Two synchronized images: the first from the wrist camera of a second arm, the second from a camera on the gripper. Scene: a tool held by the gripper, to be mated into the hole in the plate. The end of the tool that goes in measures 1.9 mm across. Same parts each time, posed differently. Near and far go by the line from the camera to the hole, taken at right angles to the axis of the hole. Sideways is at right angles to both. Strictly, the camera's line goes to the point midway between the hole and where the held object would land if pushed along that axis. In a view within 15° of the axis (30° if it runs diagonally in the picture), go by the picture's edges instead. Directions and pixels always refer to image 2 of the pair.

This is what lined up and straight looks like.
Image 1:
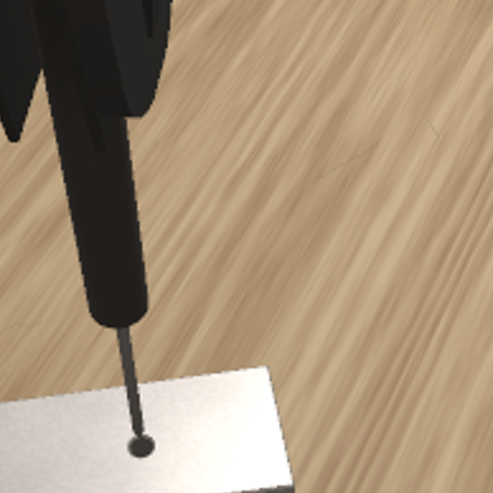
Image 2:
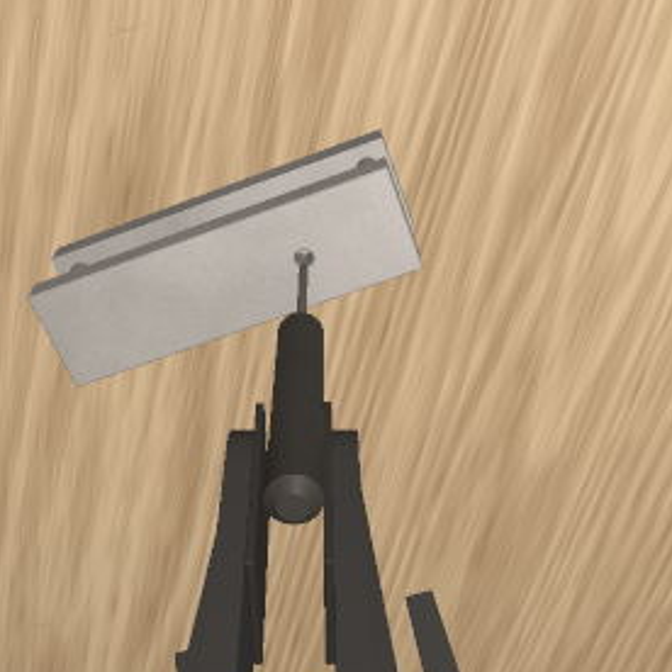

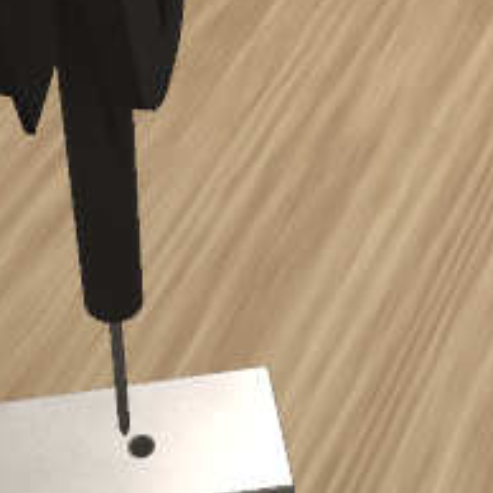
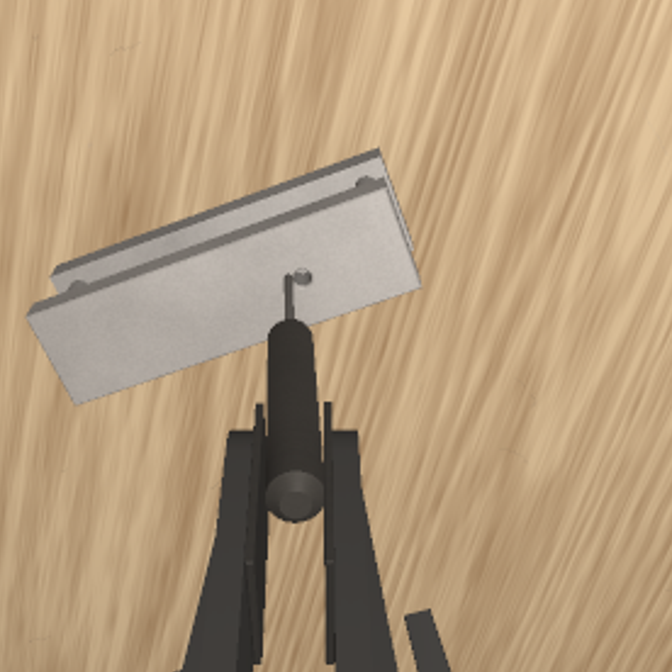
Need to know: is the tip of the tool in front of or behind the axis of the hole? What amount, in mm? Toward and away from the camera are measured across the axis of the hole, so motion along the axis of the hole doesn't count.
1 mm in front

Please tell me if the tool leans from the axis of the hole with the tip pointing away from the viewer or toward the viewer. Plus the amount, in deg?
2 degrees away
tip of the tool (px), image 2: (288, 273)
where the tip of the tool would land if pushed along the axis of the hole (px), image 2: (288, 273)

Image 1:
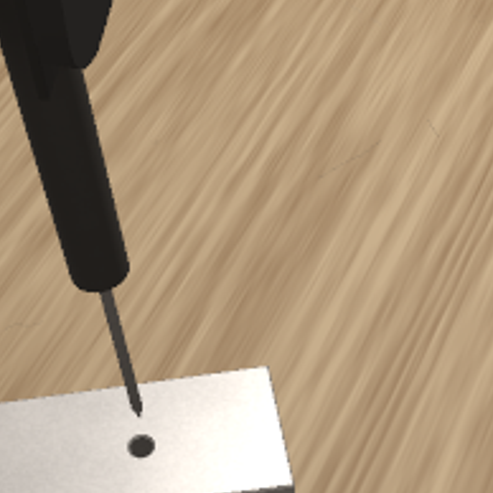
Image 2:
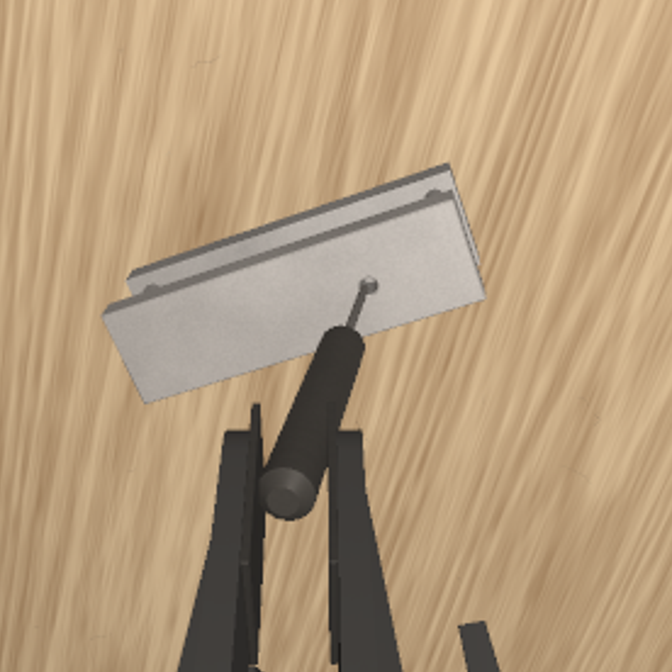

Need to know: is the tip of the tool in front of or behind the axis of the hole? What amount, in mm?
2 mm in front

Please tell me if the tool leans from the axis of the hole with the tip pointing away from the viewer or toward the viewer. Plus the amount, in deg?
1 degree away
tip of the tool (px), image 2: (366, 284)
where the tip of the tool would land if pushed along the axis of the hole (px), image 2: (366, 276)

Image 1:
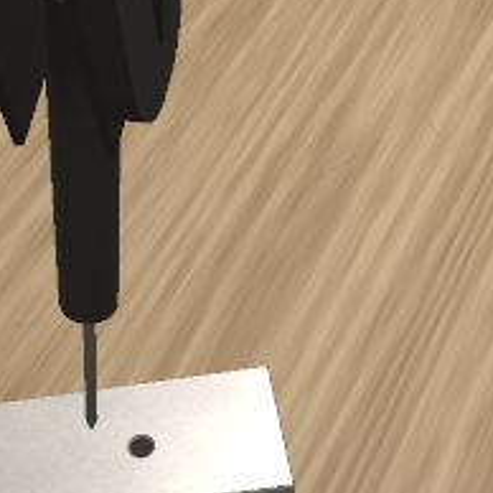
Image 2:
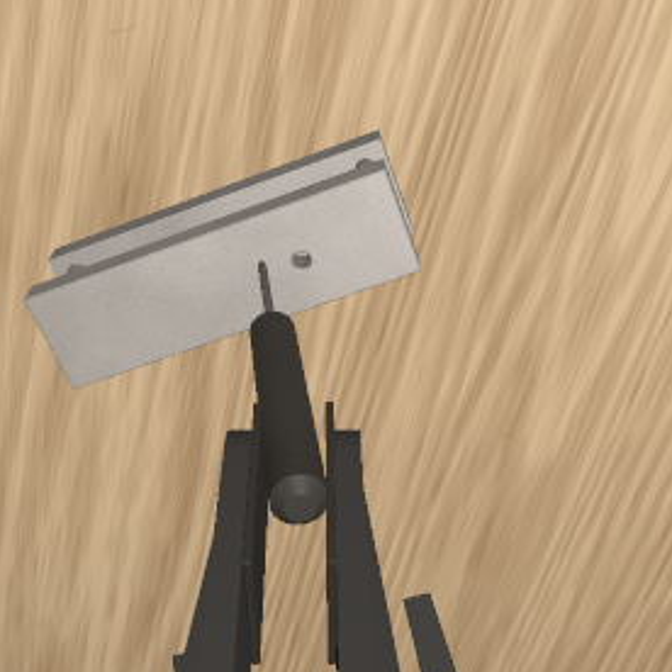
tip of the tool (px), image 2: (261, 260)
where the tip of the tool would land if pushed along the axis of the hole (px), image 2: (261, 257)

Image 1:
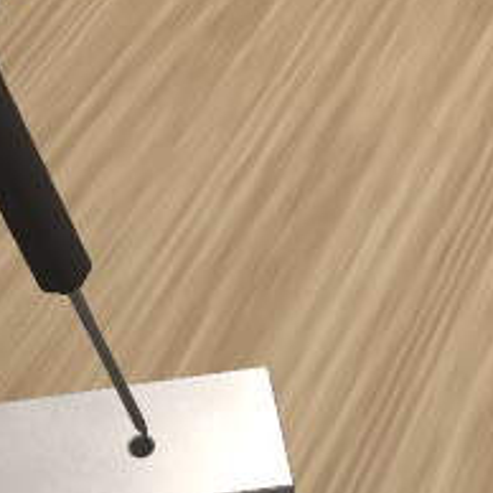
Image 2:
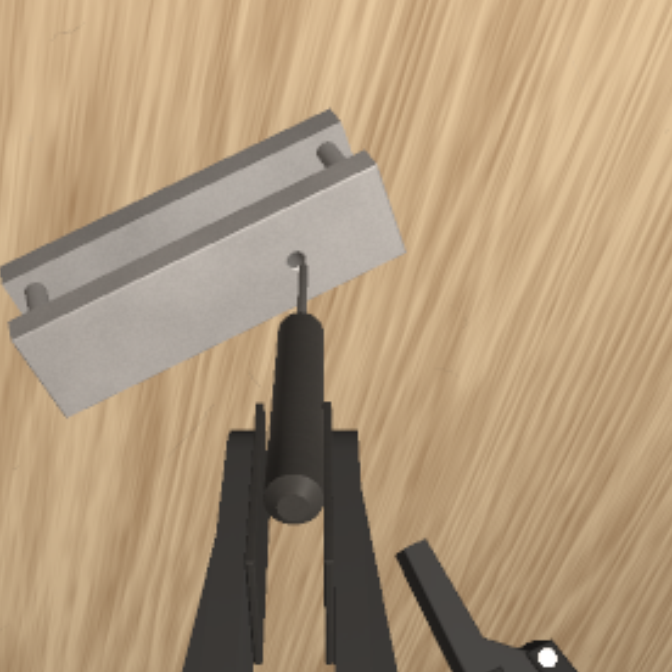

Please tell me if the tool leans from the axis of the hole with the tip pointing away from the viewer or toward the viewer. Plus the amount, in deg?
17 degrees away
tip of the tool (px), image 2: (303, 262)
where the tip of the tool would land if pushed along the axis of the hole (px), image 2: (300, 258)
